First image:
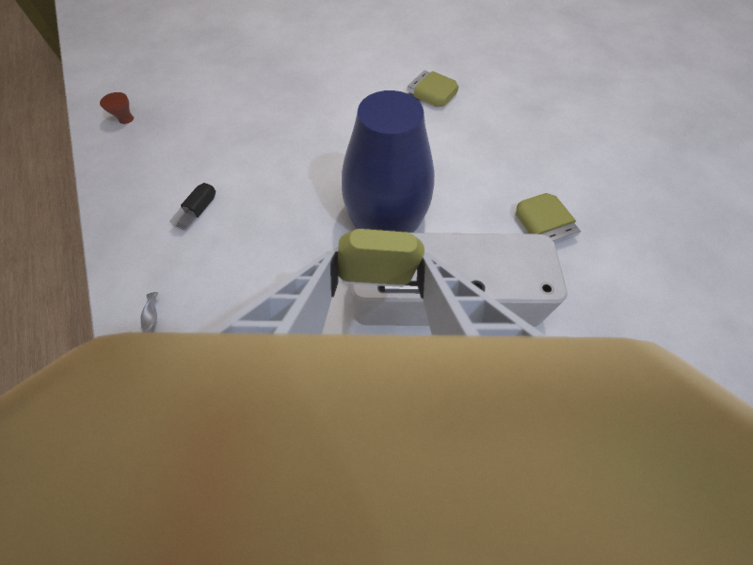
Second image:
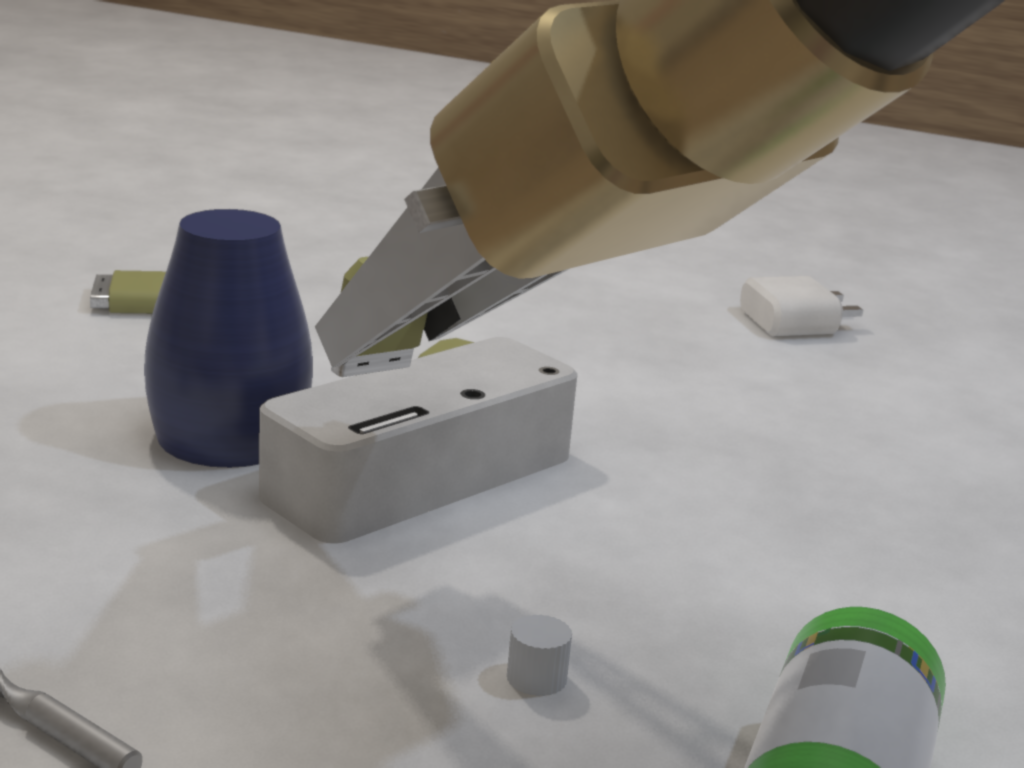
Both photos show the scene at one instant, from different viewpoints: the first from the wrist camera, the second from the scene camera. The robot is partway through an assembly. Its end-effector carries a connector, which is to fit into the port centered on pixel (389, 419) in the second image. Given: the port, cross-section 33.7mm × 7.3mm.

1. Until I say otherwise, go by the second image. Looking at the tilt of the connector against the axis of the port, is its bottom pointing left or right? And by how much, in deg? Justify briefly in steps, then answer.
Bottom at (371, 368)
10 mm back along its center line: (376, 343)
If it were straight, that would be at (372, 342)
The difference has a component of 4.1 px right
At about 2.83 px/mm, that's 4.1 / 2.83 = 1.4 mm
Its top leans asin(1.4 / 10) = 8° that way, so its bottom points left
Answer: left, 8 degrees
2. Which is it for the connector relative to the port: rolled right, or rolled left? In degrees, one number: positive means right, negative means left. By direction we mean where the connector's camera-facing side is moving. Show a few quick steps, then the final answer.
Across its bottom, its midline runs from (334, 374) to (406, 363)
Matched to the port, that would run from (334, 374) to (406, 363)
So it's rolled about 0°
Answer: 0
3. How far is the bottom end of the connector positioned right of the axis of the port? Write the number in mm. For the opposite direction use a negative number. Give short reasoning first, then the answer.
Bottom at (371, 368), port at (389, 419)
Gap along the axis ≈ 30.3 mm
Pushed straight in, it lands at (367, 444)
Its miss has a component of 20.6 px left
Scale that way ≈ 2.69 px/mm
Offset = 20.6 / 2.69 = 7.7 mm
Answer: -7.7
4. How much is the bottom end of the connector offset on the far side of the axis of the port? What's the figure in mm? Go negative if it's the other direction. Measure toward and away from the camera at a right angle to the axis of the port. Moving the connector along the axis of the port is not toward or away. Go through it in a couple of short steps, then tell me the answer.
The second image: bottom at (371, 368), port at (389, 419)
The first image: bottom at (373, 279), port at (406, 286)
Let g be the gap along the axis, d the offset away from the second image's camera, and s the offset to the right in the second image
s ≈ -7.6 mm
In the second image it looks 18.0 mm out along the axis: 0.9 g + 0.43 d = 18.0
In the first image it looks 1.0 mm out along the axis: 0.47 g + 0.76 d - 0.45 s = 1.0
Solving: g = 30.5 mm, d = -22.1 mm
Answer: -22.1
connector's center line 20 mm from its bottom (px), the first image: (377, 262)
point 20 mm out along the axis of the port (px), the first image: (409, 270)
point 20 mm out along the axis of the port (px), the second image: (391, 371)
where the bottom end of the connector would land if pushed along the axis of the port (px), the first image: (373, 304)
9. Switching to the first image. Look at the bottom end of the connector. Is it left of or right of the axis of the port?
left
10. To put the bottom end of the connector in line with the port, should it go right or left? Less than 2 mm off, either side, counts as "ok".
right
